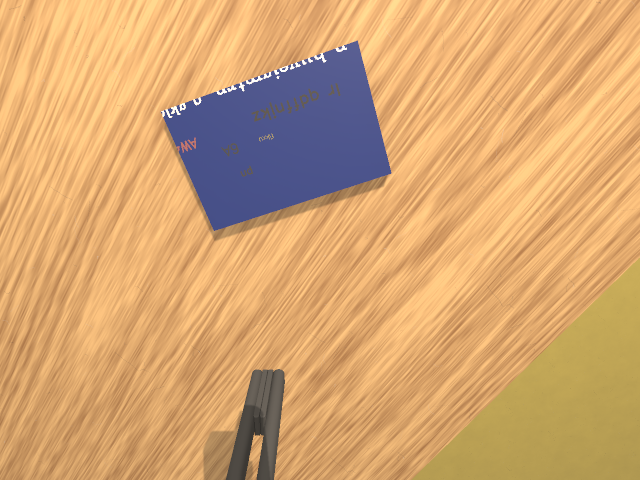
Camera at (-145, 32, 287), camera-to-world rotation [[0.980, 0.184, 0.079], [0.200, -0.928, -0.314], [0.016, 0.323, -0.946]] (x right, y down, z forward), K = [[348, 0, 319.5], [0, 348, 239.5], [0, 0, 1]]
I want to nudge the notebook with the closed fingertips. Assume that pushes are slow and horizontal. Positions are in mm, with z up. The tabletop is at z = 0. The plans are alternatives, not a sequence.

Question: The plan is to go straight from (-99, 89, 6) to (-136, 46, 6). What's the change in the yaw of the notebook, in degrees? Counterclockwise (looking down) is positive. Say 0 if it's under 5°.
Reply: 0

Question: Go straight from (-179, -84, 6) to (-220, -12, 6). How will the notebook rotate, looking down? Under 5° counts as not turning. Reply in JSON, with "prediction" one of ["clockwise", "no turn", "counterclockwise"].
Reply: {"prediction": "clockwise"}

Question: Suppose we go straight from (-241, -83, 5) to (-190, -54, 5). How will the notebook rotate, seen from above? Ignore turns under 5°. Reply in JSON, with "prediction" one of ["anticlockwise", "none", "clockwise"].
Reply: {"prediction": "anticlockwise"}

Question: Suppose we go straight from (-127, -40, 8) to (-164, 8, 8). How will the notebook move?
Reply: It slides along with almost no turn.
